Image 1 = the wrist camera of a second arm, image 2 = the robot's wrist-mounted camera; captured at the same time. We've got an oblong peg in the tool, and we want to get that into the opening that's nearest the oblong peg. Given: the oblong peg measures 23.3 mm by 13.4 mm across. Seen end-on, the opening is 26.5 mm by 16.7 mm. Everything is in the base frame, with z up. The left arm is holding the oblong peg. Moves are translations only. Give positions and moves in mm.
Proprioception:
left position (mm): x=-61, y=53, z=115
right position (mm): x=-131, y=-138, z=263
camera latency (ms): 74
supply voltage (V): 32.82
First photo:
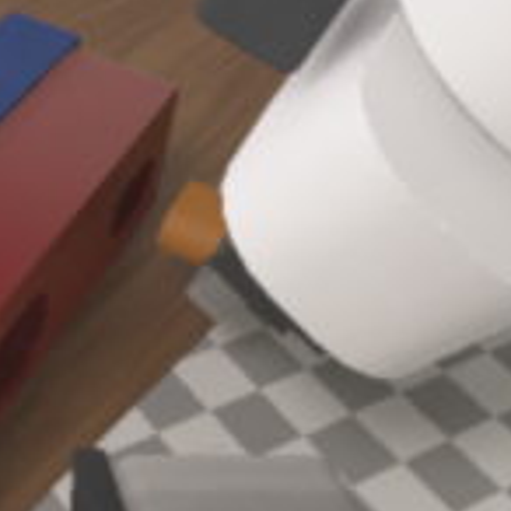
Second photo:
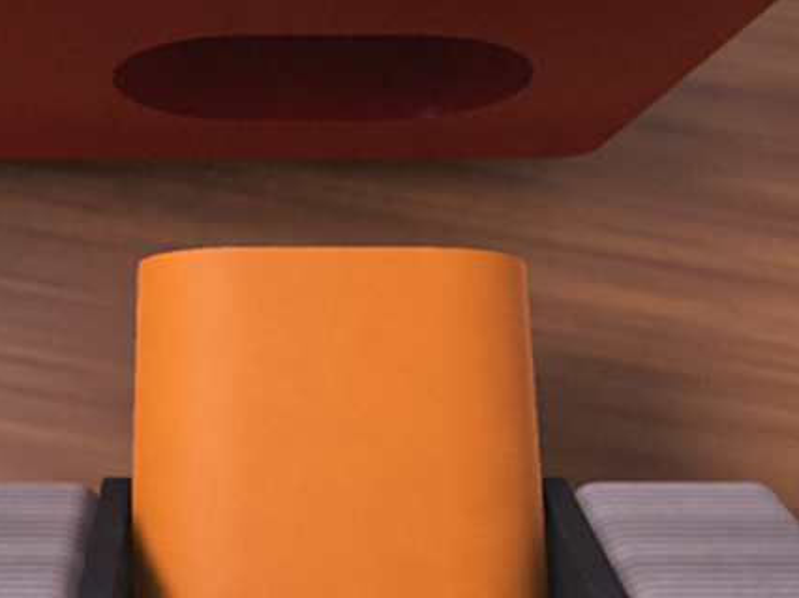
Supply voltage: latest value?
32.82 V
